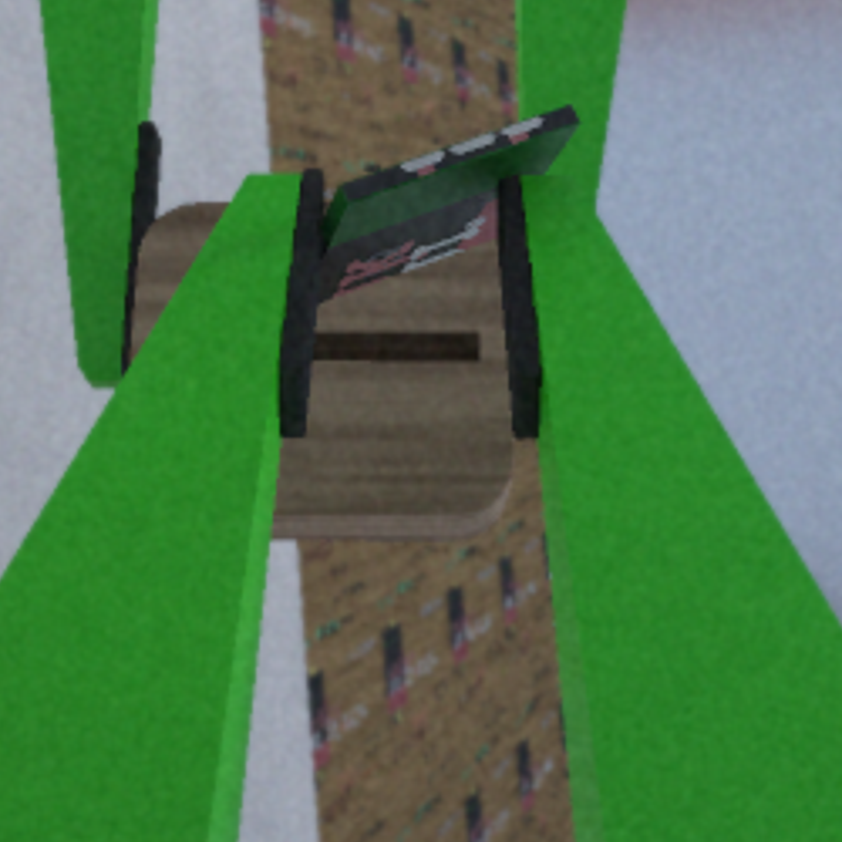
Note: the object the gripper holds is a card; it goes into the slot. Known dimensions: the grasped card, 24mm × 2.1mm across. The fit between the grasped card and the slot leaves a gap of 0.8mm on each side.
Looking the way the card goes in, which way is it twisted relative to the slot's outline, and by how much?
Counterclockwise, 24°

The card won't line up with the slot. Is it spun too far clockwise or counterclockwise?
It's spun 24° too far counterclockwise.

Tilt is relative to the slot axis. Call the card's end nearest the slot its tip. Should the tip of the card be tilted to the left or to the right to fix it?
The tip should be tilted to the right.

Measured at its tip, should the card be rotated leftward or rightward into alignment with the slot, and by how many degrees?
Rightward, 11°

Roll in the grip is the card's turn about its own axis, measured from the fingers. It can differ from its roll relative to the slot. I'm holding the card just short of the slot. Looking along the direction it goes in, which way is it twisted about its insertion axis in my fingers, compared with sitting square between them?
Counterclockwise

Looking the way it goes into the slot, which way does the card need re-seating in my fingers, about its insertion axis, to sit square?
Clockwise

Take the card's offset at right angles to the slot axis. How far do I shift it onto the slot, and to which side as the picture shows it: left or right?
3 mm to the left

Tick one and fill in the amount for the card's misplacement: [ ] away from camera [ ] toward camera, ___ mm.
Away from camera, 2 mm
